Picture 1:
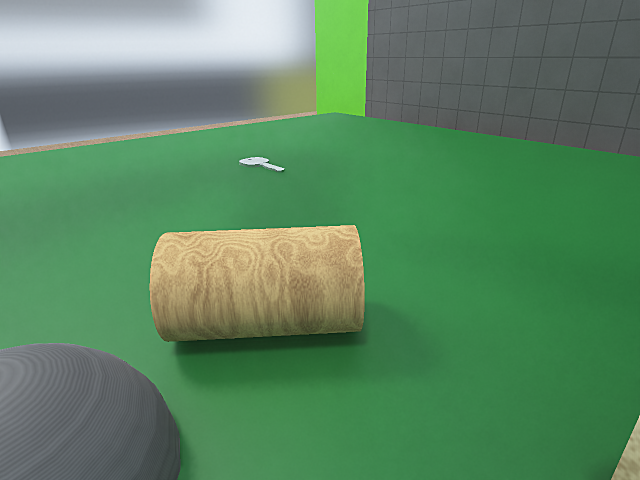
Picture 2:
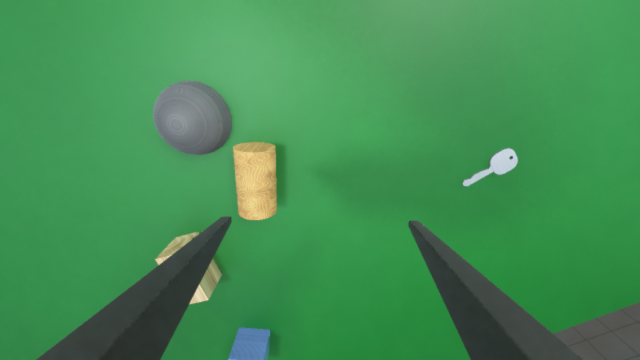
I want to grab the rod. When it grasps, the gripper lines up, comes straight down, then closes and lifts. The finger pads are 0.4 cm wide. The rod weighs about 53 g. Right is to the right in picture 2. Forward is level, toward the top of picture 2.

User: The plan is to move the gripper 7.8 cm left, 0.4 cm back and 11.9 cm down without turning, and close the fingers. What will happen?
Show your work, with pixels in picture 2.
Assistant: Open fingertips: (196, 163) and (295, 165)
Their height above the table: 1.3 cm
Way in: clear.
The fingers overlap it by 2.7 cm from their tips.
Width at the pads: 4.0 cm
Once gripped, the pads press on it head-on.
Weight: about 53 g
Center of mass: (256, 180), 1.4 cm horizontally from the middle of where it's gripped
The pads can hold that.
Answer: It's held firmly, and lifts cleanly.

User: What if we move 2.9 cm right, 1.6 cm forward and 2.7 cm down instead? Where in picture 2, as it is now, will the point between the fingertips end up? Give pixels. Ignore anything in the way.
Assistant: (364, 178)

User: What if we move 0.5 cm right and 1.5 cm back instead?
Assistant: (327, 242)

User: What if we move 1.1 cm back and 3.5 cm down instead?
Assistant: (320, 209)

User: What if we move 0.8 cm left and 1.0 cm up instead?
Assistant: (304, 230)

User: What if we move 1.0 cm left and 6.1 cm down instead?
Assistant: (308, 182)

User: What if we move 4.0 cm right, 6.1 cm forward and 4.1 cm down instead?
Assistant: (382, 106)

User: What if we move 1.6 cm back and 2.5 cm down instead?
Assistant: (320, 222)
